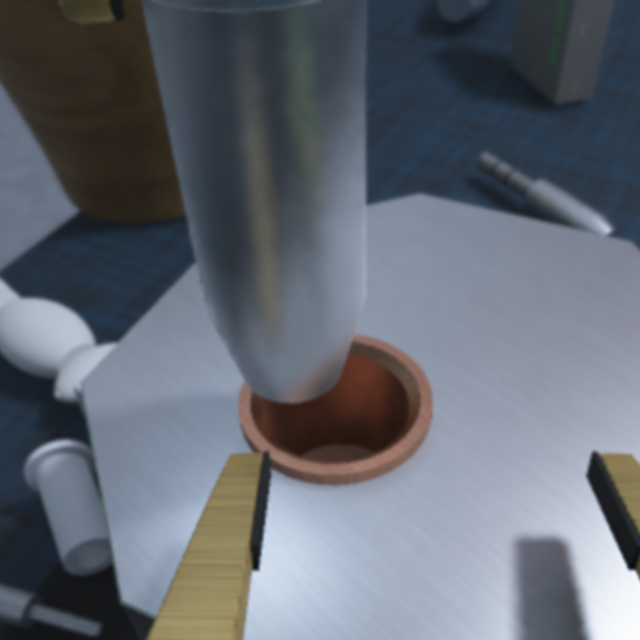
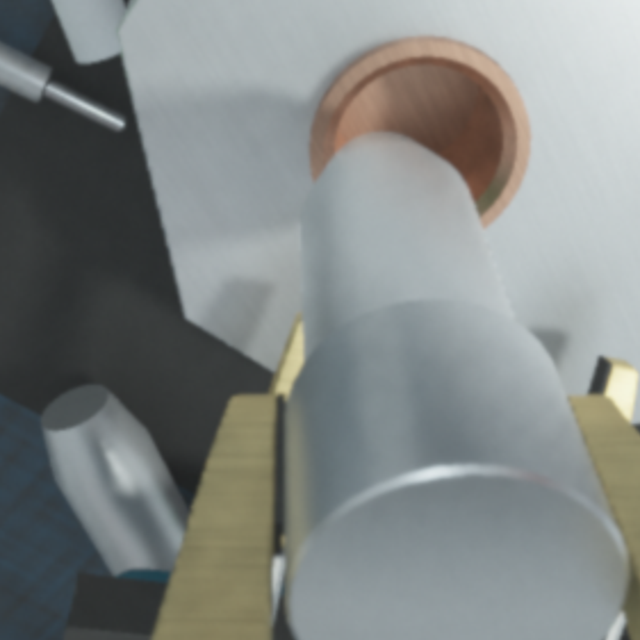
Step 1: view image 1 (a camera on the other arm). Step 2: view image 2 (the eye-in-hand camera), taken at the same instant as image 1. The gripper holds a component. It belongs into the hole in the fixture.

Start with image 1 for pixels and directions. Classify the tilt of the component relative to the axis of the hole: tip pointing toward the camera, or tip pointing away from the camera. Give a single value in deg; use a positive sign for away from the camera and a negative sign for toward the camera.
0
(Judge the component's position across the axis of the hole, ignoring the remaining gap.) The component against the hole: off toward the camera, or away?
toward the camera
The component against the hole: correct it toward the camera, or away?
away
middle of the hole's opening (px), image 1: [335, 398]
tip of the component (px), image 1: [292, 366]
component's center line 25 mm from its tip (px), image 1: [280, 245]
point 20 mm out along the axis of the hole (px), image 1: [331, 315]
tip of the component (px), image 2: [379, 185]
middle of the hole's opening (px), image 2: [419, 154]
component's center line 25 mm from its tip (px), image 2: [392, 258]
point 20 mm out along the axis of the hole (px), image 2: [433, 204]
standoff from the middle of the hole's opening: 10.6 mm
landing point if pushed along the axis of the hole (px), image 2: [374, 159]
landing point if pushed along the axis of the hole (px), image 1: [296, 407]
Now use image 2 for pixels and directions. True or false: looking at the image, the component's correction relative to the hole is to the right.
True
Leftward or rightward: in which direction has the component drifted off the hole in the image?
Leftward
